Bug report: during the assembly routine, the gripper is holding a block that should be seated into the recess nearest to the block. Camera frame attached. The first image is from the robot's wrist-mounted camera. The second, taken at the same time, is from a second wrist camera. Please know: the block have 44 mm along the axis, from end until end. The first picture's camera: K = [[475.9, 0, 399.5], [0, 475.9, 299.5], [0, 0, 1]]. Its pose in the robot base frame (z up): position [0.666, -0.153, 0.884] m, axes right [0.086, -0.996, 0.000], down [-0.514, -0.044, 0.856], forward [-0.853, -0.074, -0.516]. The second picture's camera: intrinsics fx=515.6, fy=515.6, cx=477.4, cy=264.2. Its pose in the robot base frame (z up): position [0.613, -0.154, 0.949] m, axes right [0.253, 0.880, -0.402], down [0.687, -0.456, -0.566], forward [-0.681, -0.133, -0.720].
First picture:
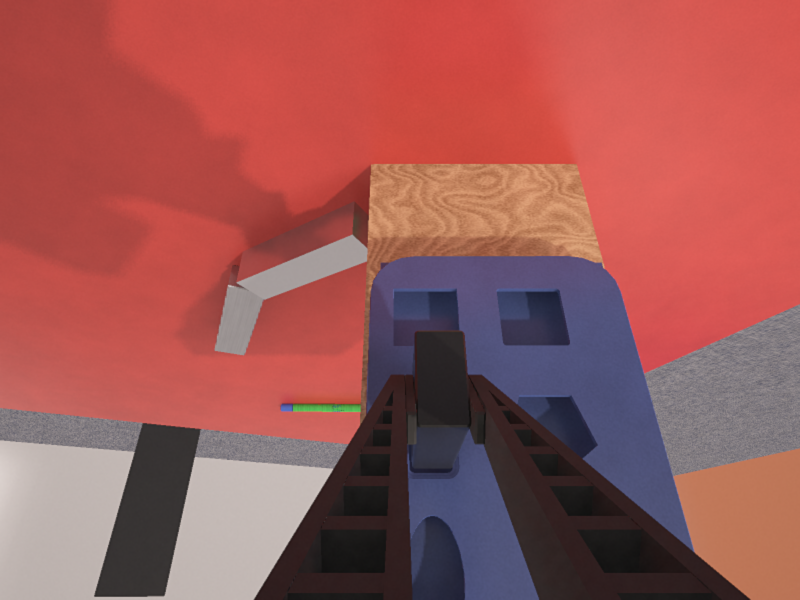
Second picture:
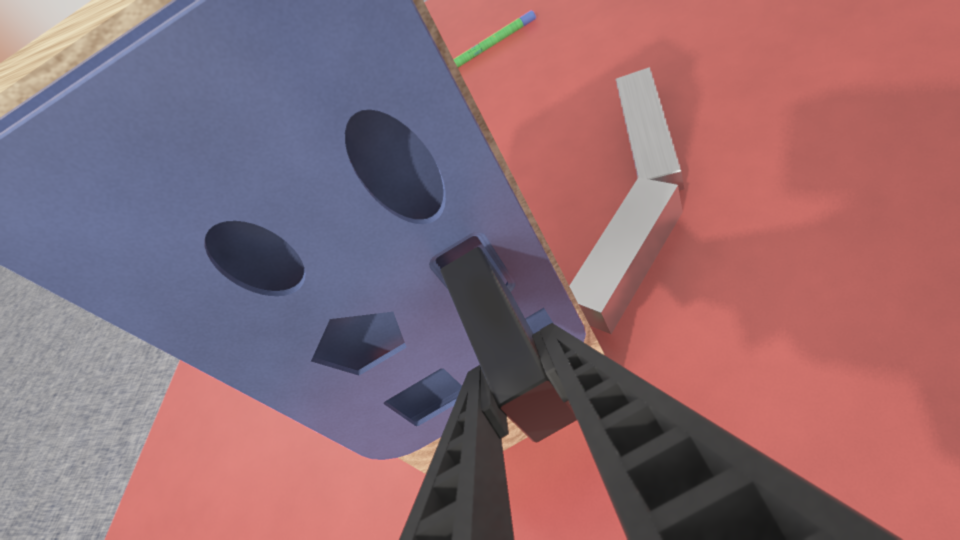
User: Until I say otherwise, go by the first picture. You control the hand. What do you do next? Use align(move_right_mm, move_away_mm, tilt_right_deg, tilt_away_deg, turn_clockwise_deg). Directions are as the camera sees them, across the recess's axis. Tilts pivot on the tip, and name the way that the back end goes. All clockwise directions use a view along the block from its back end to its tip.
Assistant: align(-0.3, -0.1, 0, 0, 0)
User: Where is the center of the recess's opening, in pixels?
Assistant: (429, 430)
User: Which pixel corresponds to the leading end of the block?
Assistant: (431, 428)
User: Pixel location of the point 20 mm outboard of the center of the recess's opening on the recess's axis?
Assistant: (433, 411)
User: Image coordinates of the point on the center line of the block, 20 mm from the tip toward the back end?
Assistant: (435, 408)
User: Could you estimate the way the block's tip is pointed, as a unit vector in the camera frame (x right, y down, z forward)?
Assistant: [0.00, 0.52, 0.86]
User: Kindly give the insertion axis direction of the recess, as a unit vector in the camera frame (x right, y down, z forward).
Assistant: [0.00, 0.52, 0.86]
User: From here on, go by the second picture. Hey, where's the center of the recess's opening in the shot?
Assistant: (474, 275)
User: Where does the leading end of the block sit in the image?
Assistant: (476, 281)
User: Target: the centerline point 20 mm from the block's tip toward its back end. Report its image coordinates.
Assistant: (502, 334)
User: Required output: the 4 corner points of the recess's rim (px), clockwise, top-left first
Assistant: (434, 262), (477, 236), (510, 287), (472, 309)
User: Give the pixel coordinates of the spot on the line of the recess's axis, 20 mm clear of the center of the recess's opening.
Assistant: (500, 326)
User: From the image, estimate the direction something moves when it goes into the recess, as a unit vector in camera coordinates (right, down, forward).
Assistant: [-0.33, -0.64, 0.69]
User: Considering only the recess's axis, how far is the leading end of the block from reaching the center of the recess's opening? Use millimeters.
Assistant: 2.5 mm
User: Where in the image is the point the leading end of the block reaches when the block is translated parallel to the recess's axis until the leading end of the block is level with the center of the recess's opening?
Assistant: (474, 275)
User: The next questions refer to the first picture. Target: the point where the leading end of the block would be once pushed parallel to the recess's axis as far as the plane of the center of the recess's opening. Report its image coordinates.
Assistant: (430, 430)
